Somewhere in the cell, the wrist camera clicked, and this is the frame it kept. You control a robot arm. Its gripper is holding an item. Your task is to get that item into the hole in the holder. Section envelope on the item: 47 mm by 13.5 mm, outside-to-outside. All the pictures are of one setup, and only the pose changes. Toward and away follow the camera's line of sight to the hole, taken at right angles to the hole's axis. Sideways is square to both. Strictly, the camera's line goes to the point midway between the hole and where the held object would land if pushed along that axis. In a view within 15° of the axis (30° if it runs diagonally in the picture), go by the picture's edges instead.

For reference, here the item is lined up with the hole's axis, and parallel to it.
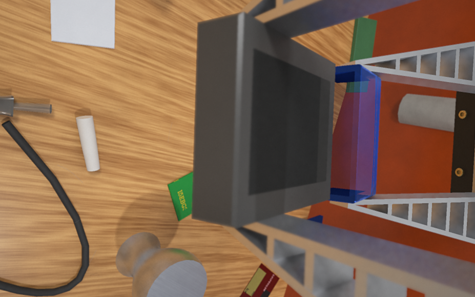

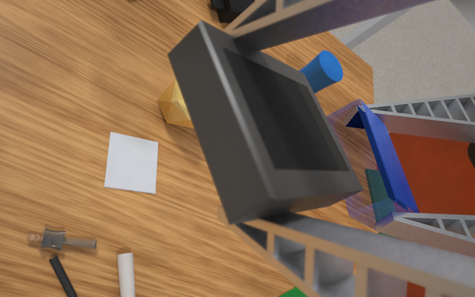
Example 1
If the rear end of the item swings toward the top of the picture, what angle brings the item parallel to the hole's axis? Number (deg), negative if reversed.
10
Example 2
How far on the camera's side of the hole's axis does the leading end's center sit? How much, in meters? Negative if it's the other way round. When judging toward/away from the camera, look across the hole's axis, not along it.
0.0088
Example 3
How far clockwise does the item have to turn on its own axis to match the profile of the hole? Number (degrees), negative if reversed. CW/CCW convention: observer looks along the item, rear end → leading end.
4
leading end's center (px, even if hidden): (316, 138)
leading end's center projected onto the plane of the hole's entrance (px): (362, 172)

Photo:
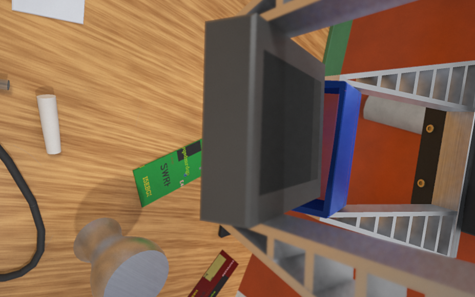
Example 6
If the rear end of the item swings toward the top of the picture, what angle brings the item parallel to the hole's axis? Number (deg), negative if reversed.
0
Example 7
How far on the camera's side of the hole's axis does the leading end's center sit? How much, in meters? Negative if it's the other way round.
0.0009
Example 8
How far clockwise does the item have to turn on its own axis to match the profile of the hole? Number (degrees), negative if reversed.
5
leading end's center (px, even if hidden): (305, 131)
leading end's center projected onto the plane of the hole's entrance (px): (315, 132)

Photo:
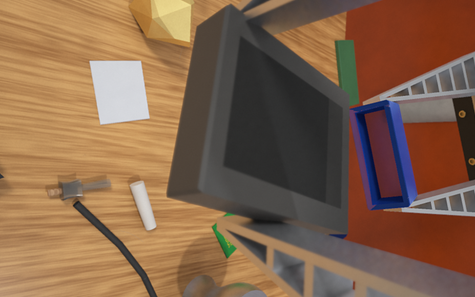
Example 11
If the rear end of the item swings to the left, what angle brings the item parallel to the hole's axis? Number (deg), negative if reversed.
-15
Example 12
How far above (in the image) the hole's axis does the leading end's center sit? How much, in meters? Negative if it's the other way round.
0.0026
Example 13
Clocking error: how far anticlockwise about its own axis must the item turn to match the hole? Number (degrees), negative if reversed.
2
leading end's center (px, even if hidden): (331, 163)
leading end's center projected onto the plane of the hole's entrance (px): (378, 151)

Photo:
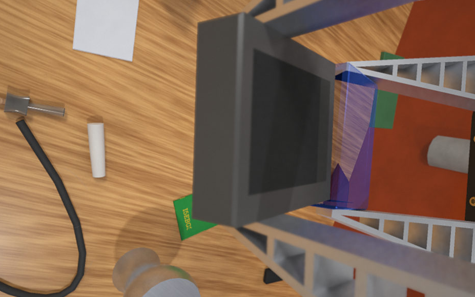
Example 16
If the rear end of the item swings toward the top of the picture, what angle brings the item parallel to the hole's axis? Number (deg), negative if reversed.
6
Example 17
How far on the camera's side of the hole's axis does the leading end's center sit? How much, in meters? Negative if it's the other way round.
0.0023
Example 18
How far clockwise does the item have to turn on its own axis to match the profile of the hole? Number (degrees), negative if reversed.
0
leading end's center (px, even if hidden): (315, 131)
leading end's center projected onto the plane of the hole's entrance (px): (323, 134)

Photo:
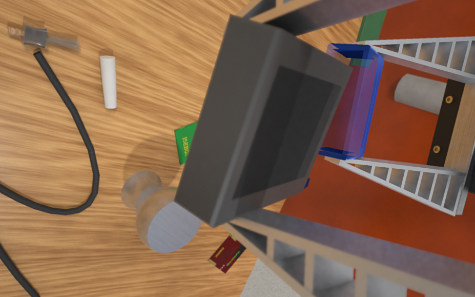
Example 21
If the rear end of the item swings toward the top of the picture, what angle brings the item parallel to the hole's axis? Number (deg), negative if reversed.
1
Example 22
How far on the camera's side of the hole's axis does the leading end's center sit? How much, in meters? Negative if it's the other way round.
0.0082
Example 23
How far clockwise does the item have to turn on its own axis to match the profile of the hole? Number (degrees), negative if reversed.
-12
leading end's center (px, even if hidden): (310, 126)
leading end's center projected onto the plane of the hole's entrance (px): (348, 129)

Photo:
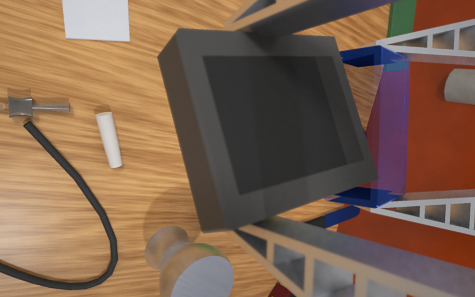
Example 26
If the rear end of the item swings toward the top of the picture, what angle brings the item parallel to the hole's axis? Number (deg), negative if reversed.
7
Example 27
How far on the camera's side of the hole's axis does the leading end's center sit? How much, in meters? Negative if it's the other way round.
0.0000
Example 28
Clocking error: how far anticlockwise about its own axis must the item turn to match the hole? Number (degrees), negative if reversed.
-18
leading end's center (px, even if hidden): (341, 112)
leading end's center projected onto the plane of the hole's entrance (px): (351, 113)

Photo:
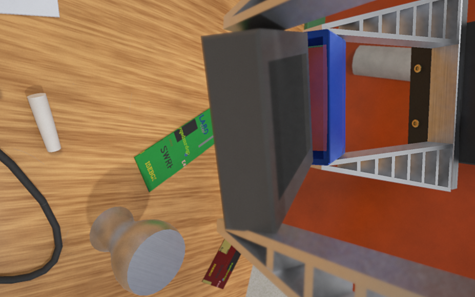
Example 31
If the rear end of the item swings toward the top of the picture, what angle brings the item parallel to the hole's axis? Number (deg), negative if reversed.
9
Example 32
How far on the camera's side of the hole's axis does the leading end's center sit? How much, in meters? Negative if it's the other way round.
0.0002
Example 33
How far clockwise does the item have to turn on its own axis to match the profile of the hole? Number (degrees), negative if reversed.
0
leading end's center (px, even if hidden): (292, 100)
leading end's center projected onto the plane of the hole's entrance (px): (305, 100)
